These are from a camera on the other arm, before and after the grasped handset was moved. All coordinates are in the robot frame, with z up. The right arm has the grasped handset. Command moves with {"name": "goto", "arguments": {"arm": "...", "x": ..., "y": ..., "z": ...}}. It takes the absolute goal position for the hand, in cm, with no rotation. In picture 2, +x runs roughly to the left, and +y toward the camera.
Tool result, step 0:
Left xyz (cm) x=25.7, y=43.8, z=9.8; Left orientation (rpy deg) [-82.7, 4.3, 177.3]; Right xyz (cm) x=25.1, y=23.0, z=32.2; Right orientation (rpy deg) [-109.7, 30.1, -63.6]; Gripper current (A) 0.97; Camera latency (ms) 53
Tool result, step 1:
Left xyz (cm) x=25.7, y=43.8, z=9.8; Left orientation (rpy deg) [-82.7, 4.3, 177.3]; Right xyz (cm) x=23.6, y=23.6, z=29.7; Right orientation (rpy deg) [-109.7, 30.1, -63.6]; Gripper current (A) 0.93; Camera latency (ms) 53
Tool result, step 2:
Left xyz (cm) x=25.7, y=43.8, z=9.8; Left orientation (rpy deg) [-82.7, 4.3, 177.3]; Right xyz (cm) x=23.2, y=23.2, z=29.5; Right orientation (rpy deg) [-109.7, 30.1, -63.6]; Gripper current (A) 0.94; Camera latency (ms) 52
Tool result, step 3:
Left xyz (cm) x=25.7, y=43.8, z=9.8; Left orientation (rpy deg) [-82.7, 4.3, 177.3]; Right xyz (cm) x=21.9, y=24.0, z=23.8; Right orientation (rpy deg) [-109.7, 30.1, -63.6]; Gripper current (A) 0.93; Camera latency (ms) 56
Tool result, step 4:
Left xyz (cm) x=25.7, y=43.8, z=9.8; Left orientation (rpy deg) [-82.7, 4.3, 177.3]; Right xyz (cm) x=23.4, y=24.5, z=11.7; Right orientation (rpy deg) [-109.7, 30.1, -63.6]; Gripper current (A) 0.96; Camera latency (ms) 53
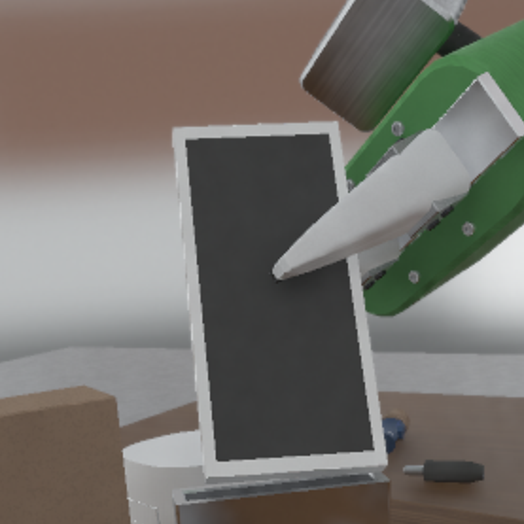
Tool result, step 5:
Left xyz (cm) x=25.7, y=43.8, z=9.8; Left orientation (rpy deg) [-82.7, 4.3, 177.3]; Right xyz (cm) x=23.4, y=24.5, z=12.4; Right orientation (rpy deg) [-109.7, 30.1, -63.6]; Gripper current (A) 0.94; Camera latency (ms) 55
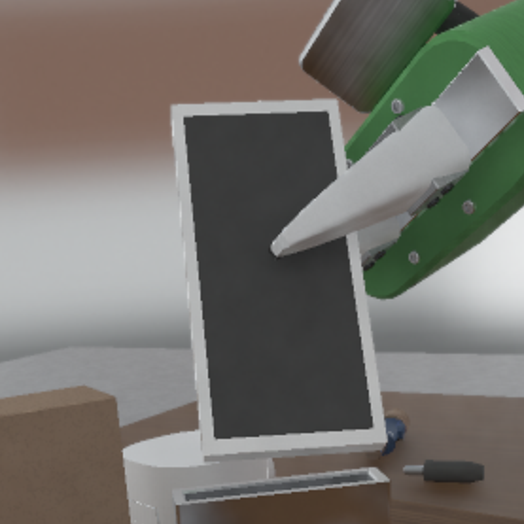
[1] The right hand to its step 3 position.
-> {"name": "goto", "arguments": {"arm": "right", "x": 21.9, "y": 24.0, "z": 23.8}}
